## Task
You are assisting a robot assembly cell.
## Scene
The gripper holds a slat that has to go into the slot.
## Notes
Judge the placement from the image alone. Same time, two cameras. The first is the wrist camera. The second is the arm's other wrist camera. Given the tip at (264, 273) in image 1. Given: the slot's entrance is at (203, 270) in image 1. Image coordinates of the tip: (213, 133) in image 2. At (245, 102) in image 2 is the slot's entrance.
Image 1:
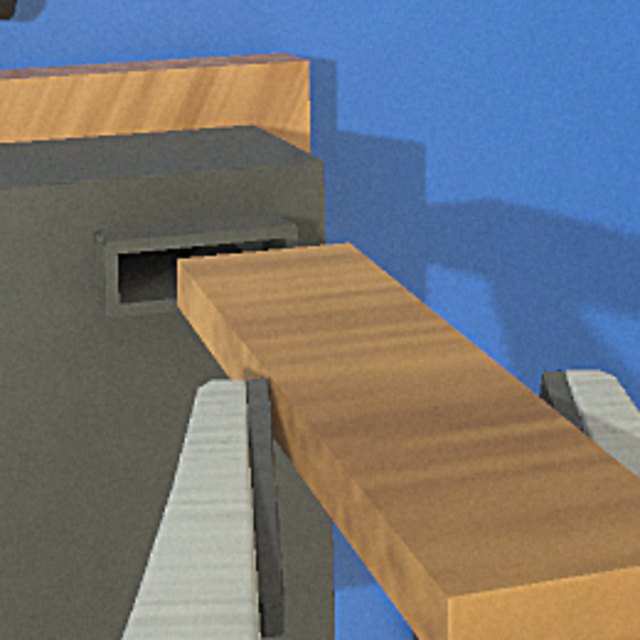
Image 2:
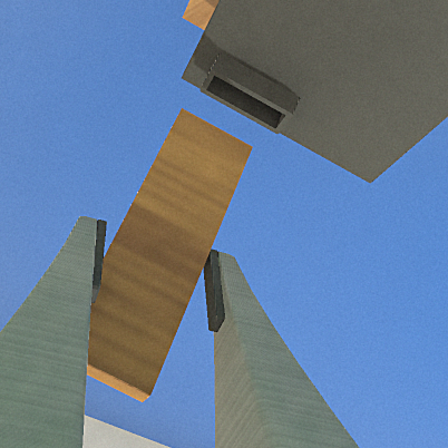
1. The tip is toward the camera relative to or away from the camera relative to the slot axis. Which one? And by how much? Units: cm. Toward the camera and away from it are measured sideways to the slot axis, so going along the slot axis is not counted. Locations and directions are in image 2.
0.20 cm away
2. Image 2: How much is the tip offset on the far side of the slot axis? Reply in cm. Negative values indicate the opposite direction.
0.20
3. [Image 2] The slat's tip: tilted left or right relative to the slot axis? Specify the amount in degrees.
1° left
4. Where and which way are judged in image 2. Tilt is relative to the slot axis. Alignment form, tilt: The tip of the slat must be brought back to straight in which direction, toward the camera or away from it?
The tip must be brought back 3° toward the camera.
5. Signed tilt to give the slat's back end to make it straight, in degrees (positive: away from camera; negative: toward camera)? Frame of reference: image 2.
+3°
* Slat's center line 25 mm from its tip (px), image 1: (343, 356)
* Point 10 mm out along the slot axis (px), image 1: (227, 292)
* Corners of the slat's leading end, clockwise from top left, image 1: (176, 258), (348, 242), (348, 287), (177, 305)
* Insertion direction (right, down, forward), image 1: [-0.26, -0.05, 0.96]
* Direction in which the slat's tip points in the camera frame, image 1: [-0.25, -0.11, 0.96]
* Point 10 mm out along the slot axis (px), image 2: (232, 129)
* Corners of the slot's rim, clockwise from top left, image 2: (214, 75), (286, 115), (275, 128), (206, 90)
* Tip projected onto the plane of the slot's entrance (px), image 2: (229, 101)
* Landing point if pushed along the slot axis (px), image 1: (233, 248)
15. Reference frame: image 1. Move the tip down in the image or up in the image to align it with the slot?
Down
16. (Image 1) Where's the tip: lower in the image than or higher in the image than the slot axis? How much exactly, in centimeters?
0.24 cm higher
